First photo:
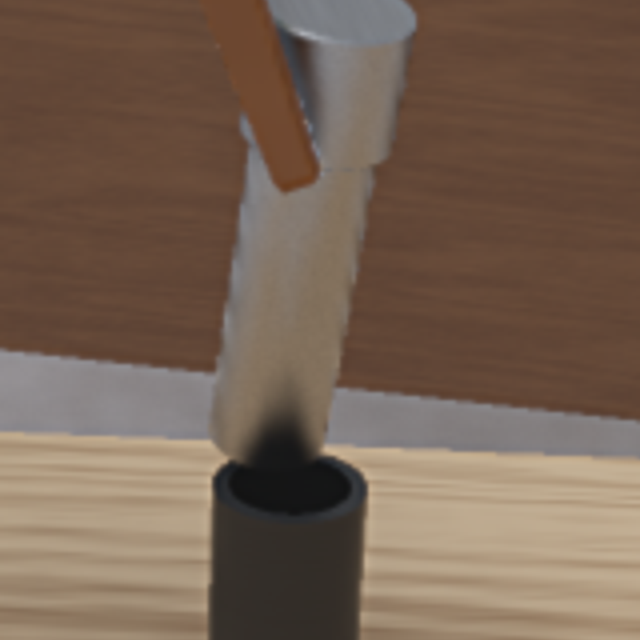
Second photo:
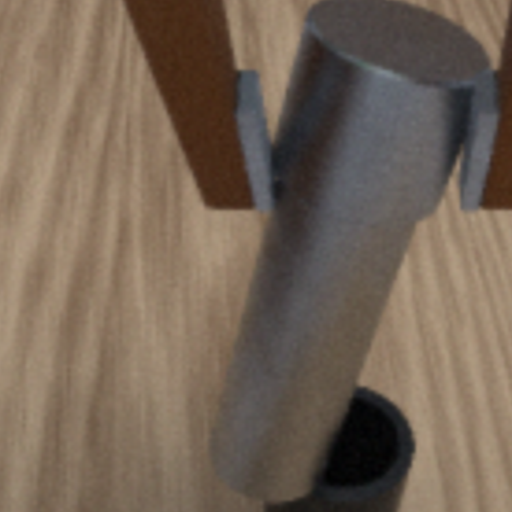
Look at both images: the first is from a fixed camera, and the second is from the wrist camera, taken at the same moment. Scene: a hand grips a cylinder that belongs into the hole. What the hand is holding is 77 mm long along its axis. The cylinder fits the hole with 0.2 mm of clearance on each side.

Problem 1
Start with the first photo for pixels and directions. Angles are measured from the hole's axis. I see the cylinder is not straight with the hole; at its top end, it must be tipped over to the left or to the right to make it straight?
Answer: It must be tipped to the left.

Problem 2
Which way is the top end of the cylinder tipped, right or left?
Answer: It's tipped right.

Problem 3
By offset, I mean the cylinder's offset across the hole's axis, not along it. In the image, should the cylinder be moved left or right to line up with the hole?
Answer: Right

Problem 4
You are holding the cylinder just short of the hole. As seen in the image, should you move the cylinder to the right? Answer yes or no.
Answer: Yes

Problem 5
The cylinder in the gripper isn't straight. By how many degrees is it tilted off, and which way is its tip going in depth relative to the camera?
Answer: 10°, tip away from the camera

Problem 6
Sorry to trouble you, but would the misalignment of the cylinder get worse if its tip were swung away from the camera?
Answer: Yes

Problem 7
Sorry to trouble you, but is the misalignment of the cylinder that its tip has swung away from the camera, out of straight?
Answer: Yes

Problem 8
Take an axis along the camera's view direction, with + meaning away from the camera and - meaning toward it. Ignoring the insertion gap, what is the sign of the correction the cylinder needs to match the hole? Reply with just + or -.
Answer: -
